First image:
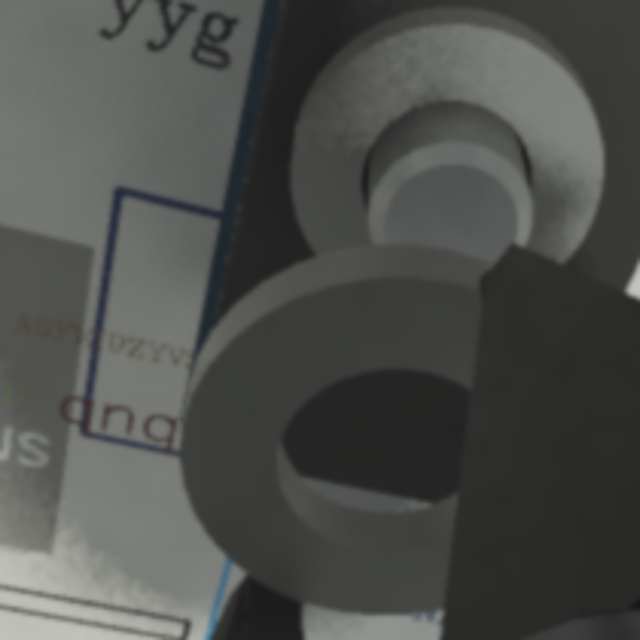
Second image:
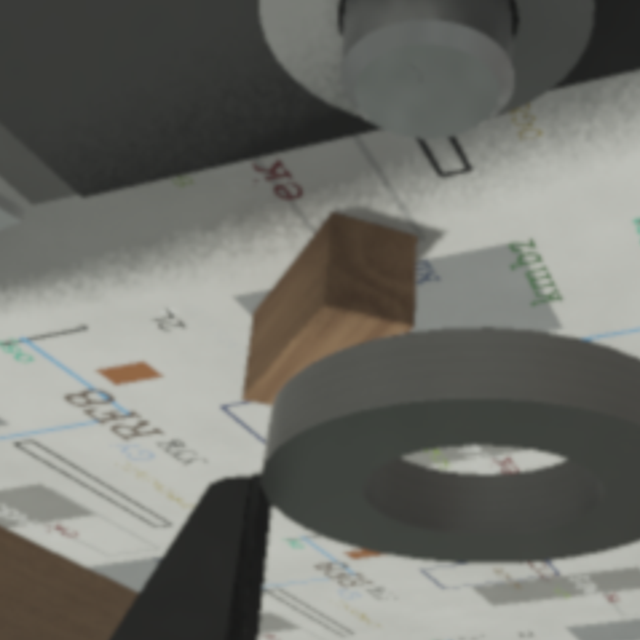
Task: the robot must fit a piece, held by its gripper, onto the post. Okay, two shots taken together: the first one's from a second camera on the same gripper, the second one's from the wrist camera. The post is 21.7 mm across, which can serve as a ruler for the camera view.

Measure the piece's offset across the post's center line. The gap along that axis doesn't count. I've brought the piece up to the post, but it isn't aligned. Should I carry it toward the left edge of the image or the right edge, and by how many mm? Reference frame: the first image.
The right edge, 8.4 mm

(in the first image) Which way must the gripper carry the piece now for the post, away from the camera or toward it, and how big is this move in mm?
Toward the camera, 1.1 mm.

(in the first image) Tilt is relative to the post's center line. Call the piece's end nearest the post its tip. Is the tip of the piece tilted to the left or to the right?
The tip is tilted to the left.

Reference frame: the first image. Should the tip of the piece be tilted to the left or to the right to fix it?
The tip should be tilted to the right.

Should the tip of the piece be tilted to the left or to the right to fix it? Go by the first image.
The tip should be tilted to the right.
